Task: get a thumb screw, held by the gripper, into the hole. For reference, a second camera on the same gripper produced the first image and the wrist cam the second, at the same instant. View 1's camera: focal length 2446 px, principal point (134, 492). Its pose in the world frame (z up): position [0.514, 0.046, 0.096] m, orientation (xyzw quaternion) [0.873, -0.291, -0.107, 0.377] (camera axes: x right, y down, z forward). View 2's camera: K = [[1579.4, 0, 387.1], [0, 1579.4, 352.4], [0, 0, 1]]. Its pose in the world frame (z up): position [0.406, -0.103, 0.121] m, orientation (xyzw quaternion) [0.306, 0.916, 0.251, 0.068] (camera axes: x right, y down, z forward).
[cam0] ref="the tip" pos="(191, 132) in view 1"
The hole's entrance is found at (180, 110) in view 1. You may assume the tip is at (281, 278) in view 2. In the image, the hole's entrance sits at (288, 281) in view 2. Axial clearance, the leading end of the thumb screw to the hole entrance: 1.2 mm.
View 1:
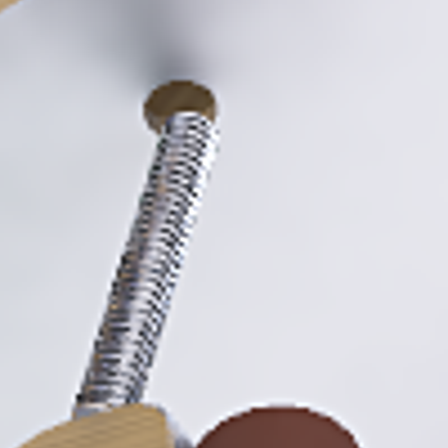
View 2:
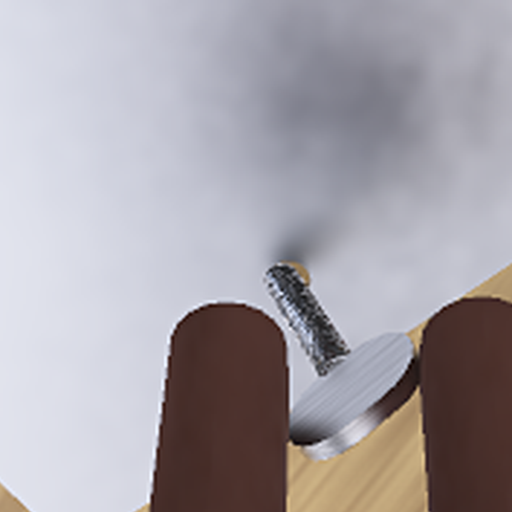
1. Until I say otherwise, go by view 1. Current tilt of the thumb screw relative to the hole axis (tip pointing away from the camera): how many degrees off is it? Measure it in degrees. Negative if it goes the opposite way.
-5
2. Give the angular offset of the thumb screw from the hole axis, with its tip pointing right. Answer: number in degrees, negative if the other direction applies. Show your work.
Tip at (191, 132)
20 mm back along its center line: (124, 348)
If it were straight, that would be at (206, 332)
The difference has a component of 83.5 px left
At about 16.08 px/mm, that's 83.5 / 16.08 = 5.2 mm
Its back end leans asin(5.2 / 20) = 15° that way, so its tip points right
Answer: 15
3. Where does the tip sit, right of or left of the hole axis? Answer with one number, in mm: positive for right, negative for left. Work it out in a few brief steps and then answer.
Tip at (191, 132), hole at (180, 110)
Gap along the axis ≈ 1.2 mm
Pushed straight in, it lands at (190, 121)
Its miss has a component of 9.3 px right
Scale that way ≈ 14.78 px/mm
Offset = 9.3 / 14.78 = 0.6 mm
Answer: 0.6
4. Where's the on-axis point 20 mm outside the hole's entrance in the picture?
(194, 308)
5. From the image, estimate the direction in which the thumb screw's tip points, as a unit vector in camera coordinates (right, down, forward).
[0.22, -0.76, 0.60]
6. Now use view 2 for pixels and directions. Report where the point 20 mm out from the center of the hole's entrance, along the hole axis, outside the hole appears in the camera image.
(283, 371)
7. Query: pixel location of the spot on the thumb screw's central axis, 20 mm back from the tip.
(325, 348)
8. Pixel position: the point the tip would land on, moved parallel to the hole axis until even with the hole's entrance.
(281, 273)
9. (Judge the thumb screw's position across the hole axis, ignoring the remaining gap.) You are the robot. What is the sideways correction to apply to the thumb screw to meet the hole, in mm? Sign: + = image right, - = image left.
+0.8 mm
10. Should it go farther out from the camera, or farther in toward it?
Farther out from the camera, 0.9 mm.
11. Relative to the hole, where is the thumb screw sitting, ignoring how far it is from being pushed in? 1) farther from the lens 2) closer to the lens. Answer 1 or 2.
2
